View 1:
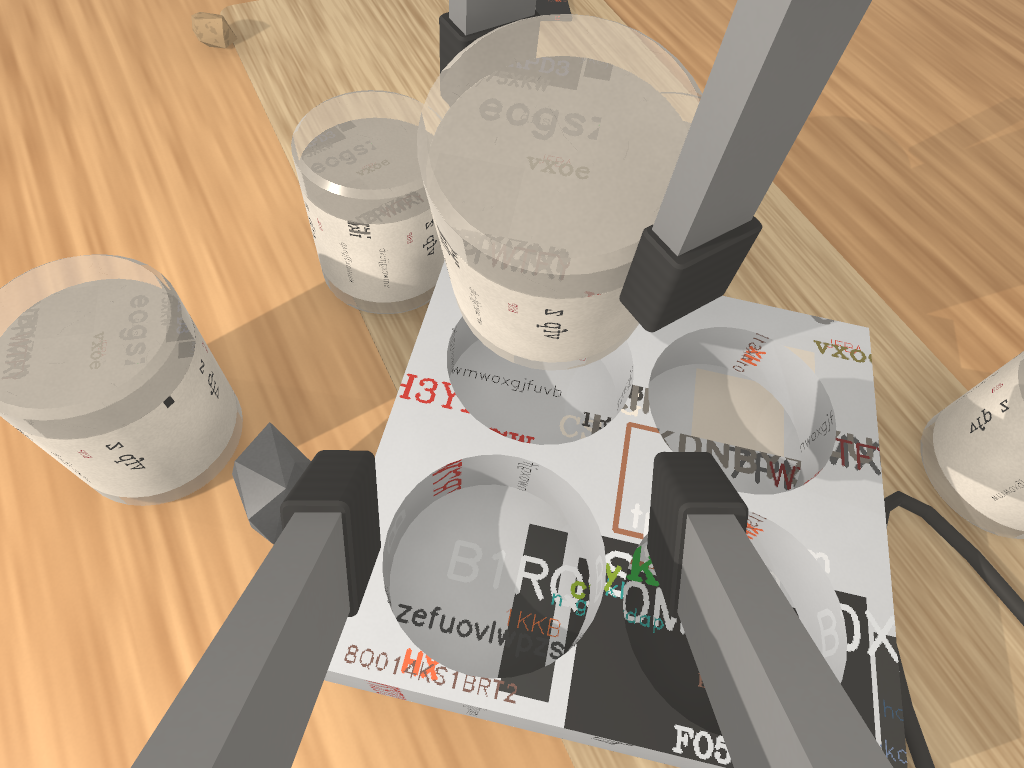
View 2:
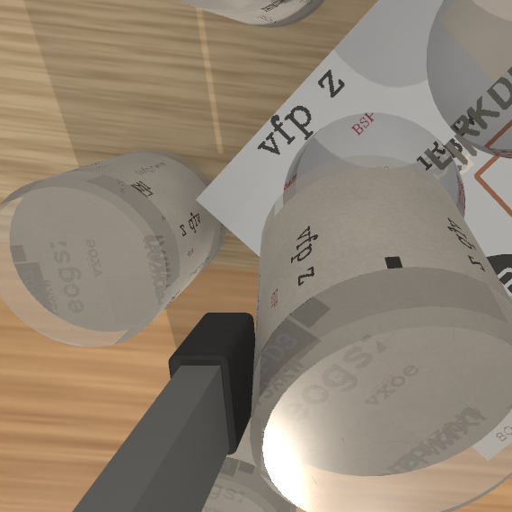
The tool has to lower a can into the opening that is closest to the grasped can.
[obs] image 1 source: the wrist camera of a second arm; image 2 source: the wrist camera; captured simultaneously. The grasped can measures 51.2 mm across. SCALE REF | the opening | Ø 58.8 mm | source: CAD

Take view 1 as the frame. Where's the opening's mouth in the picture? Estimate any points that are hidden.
(540, 359)

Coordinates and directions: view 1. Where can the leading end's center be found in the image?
(551, 278)

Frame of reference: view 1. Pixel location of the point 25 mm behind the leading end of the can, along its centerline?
(556, 233)

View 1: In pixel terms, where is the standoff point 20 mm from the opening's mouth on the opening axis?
(549, 321)

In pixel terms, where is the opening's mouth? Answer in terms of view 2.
(374, 206)

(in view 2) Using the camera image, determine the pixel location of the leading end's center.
(363, 246)

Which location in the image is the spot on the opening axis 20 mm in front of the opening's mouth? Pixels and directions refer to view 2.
(371, 222)

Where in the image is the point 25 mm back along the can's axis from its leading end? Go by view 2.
(377, 304)

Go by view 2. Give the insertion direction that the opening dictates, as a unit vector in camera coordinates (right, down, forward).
[0.00, -0.32, 0.95]

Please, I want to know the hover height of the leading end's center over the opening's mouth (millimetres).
39

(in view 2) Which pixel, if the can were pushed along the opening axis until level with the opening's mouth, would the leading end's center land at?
(370, 210)

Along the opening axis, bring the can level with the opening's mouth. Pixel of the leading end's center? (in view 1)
(535, 358)

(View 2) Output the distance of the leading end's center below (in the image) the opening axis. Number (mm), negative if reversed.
1

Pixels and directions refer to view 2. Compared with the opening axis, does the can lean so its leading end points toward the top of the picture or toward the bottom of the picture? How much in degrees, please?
14° up

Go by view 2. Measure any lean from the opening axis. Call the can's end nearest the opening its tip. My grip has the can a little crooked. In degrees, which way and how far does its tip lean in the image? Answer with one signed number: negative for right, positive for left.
10°

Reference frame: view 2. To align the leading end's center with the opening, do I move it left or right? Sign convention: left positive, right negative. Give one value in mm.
-1

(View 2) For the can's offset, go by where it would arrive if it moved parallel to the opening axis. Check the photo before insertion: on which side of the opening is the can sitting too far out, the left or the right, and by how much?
The left, 1 mm
